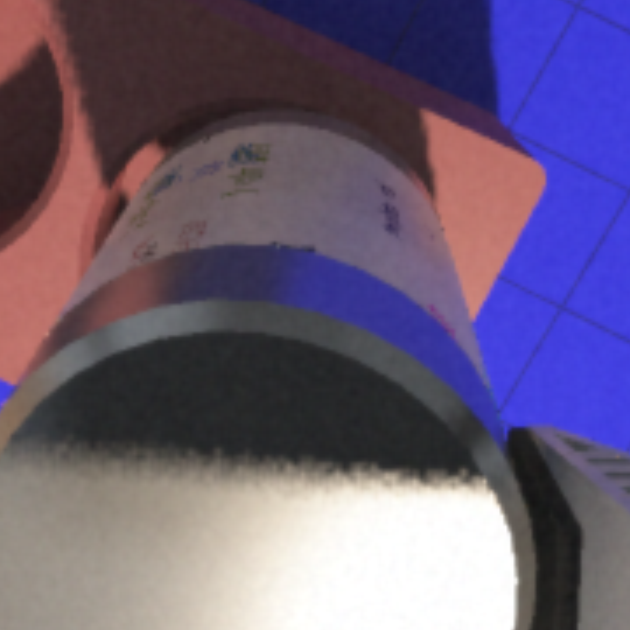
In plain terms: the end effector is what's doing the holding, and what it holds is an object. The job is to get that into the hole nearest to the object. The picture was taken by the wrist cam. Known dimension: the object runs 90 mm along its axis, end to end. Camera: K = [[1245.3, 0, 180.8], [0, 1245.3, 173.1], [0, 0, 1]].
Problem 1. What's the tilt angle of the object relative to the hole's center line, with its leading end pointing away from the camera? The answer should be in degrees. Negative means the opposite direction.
-1

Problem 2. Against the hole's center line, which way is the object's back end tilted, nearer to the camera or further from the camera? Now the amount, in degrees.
Further, 1°

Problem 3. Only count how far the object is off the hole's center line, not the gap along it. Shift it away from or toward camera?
Away

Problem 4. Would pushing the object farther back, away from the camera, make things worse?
No

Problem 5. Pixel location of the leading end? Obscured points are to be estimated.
[282, 267]

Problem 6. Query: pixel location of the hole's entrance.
[250, 269]

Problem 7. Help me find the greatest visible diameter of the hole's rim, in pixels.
323 px

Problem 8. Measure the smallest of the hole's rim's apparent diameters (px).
308 px

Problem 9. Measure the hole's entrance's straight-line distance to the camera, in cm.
20.3 cm

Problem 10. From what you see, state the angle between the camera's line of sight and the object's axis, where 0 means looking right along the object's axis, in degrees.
18°

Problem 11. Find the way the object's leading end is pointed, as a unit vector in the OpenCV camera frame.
[0.12, -0.23, 0.96]

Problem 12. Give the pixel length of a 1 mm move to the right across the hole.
6.2

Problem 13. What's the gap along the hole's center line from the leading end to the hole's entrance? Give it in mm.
7 mm

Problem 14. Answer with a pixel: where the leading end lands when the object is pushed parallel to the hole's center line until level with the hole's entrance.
[282, 254]

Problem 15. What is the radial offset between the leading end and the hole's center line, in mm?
6 mm

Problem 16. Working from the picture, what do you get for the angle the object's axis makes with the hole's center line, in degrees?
2°
